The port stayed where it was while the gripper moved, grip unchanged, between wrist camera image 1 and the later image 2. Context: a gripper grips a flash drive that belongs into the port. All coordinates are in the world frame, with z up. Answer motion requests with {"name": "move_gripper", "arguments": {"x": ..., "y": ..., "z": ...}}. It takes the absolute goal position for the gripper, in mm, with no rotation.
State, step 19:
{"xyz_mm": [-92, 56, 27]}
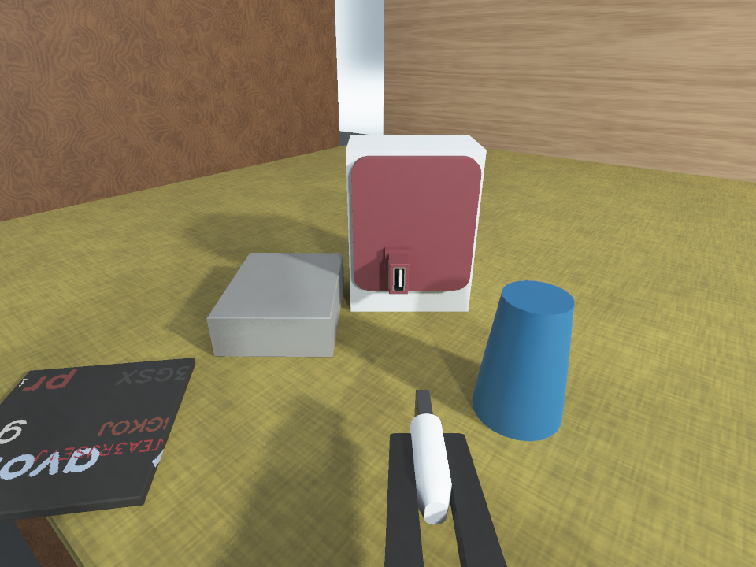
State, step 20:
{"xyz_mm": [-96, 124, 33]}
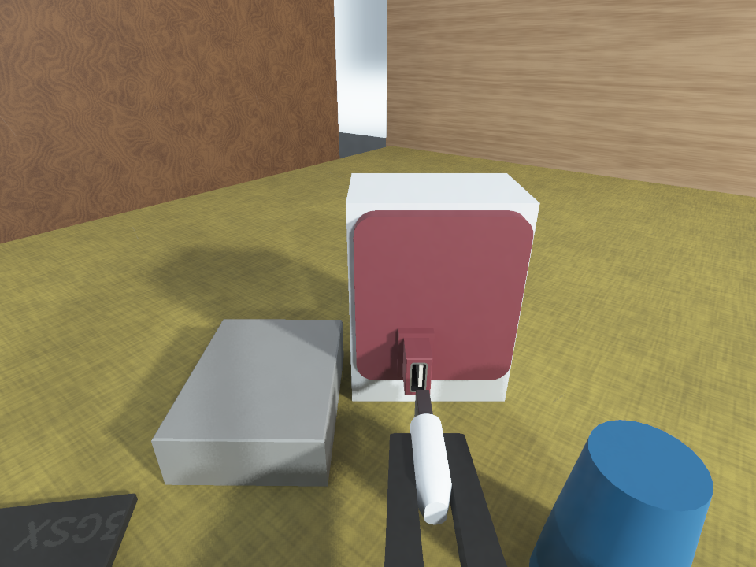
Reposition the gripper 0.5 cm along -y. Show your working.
Now at [-96, 124, 33]
Move by [0, -5, 0]
x: -96 + 0 = -96
y: 124 - 5 = 119
z: 33 + 0 = 33
=> {"name": "move_gripper", "arguments": {"x": -96, "y": 119, "z": 33}}

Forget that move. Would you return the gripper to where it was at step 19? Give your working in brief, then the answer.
Now at [-96, 124, 33]
Move by [4, -68, -6]
x: -96 + 4 = -92
y: 124 - 68 = 56
z: 33 - 6 = 27
=> {"name": "move_gripper", "arguments": {"x": -92, "y": 56, "z": 27}}
